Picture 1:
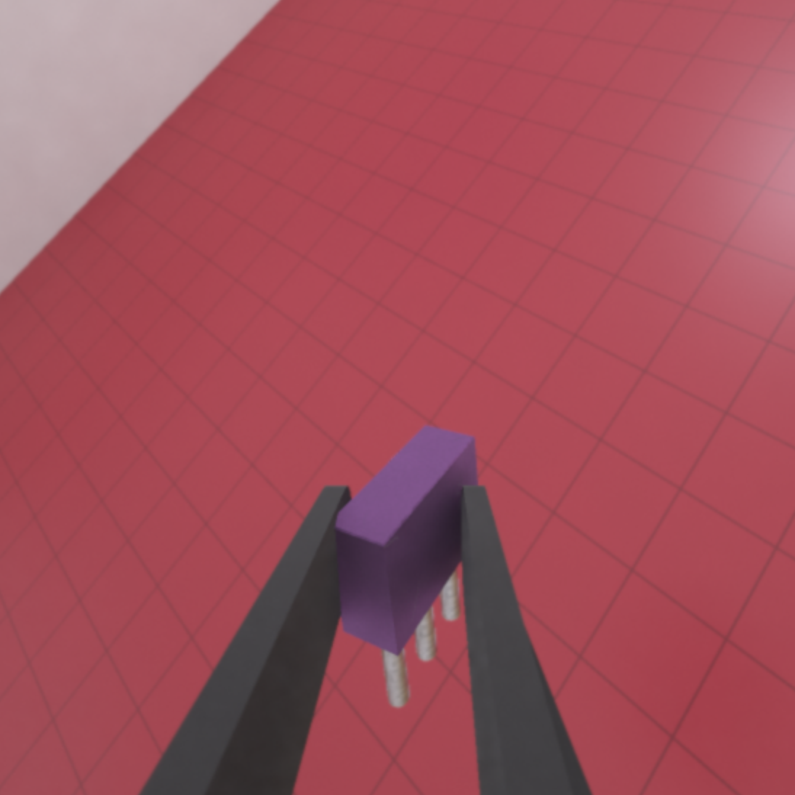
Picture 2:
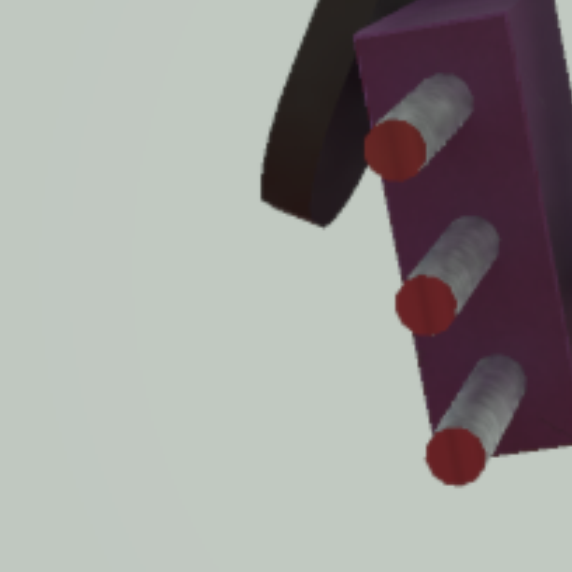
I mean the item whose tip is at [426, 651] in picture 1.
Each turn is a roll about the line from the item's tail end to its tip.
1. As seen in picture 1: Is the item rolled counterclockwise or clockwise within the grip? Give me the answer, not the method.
Clockwise
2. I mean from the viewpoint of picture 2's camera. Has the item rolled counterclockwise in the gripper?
Yes
